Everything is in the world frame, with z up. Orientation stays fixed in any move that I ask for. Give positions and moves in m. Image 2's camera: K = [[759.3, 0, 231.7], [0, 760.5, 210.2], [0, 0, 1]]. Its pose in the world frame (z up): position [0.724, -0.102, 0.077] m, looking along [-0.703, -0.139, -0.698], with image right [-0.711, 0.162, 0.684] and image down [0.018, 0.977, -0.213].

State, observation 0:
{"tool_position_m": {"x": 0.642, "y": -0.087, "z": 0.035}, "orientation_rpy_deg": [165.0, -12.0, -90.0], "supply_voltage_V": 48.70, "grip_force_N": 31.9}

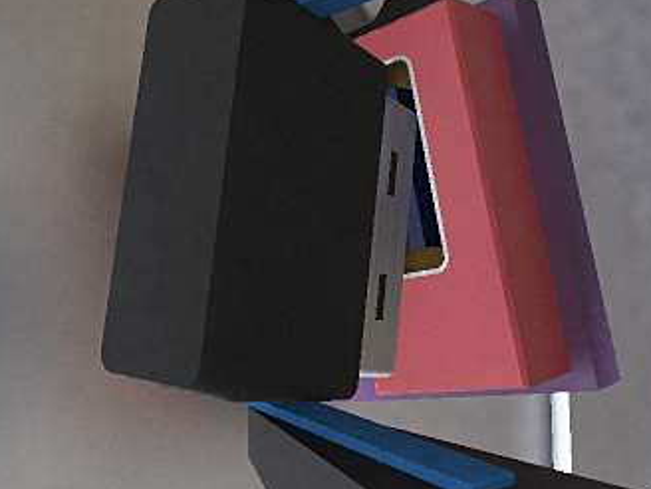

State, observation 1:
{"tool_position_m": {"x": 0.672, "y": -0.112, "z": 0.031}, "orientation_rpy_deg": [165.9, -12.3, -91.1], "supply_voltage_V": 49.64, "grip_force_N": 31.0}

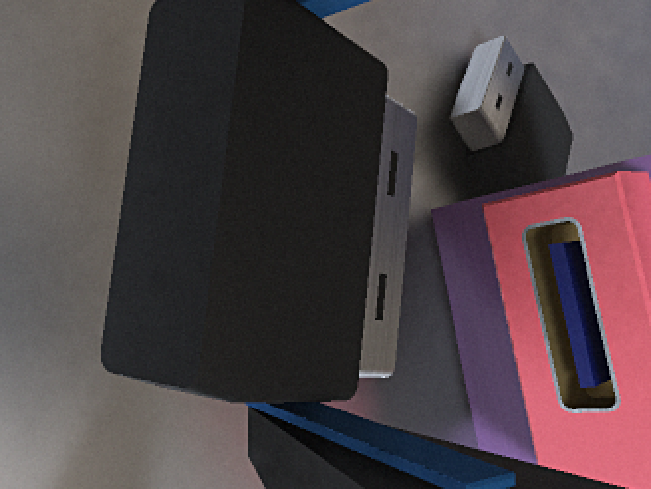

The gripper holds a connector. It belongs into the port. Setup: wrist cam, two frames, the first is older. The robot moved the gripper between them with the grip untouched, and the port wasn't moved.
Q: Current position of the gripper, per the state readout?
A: {"x": 0.672, "y": -0.112, "z": 0.031}
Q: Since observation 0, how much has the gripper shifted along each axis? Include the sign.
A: {"x": 0.030, "y": -0.025, "z": -0.004}
